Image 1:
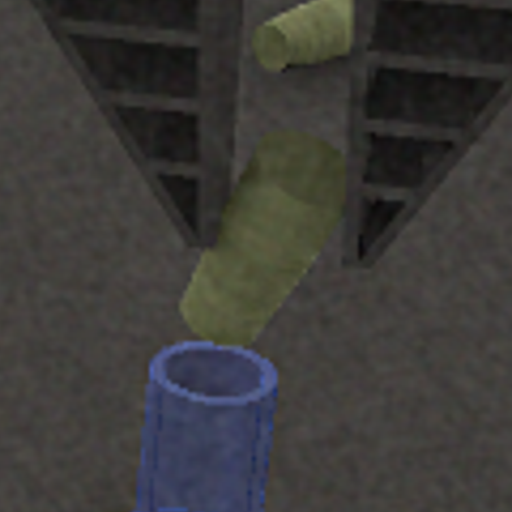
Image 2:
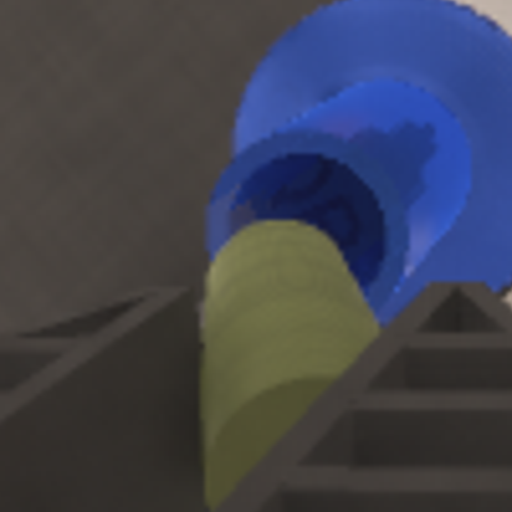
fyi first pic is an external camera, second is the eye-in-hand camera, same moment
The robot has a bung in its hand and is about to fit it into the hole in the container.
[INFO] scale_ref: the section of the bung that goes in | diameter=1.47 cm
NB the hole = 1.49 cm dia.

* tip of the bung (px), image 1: (219, 317)
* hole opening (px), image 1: (213, 371)
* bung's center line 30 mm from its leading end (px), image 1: (302, 176)
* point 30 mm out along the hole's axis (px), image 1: (233, 192)
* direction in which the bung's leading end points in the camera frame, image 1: [-0.28, 0.70, 0.66]
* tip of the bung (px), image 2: (277, 285)
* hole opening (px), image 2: (306, 235)
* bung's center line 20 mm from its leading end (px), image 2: (300, 397)
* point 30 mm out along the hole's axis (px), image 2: (199, 328)
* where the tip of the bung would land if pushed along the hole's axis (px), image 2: (309, 256)
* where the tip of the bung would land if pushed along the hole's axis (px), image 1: (212, 378)
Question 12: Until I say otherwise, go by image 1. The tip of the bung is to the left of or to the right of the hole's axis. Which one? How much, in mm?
0 mm
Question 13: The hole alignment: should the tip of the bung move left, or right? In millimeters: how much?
0 mm
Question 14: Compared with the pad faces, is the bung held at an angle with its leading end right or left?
left
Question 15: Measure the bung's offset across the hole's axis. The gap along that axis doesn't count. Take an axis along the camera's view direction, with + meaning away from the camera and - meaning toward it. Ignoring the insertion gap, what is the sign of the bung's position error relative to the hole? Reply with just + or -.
-
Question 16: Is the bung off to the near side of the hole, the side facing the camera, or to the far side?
near
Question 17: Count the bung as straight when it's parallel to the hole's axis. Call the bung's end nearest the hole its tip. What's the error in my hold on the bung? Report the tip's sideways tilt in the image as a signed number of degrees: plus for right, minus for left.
-18°
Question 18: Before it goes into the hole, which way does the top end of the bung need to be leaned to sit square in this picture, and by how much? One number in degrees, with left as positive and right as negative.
18°
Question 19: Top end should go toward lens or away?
away
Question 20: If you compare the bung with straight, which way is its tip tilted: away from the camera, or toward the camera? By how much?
Away from the camera, 14 degrees
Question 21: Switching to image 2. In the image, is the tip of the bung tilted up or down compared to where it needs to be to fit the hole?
up
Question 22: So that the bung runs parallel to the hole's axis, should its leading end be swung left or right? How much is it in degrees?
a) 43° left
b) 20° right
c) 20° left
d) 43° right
b
